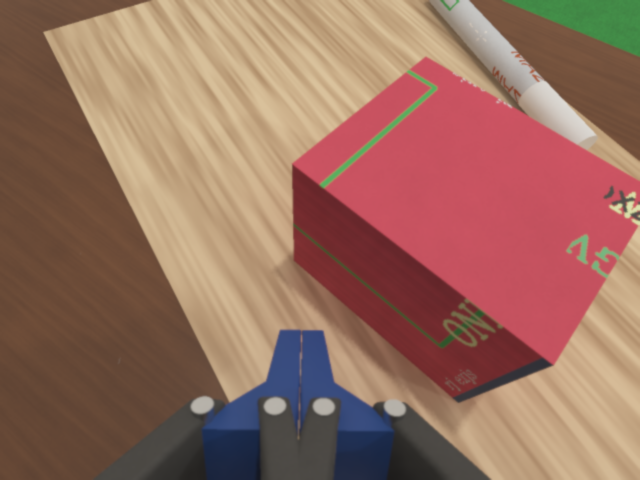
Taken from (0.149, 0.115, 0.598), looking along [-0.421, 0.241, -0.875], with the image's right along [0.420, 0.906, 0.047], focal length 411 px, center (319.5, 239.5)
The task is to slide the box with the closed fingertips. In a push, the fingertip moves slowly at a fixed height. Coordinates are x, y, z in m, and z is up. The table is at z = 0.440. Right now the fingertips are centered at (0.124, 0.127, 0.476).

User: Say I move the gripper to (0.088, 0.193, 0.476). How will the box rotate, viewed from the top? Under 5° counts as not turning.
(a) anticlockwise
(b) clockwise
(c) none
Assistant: b

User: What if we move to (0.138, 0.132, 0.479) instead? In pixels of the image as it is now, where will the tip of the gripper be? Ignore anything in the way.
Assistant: (340, 396)
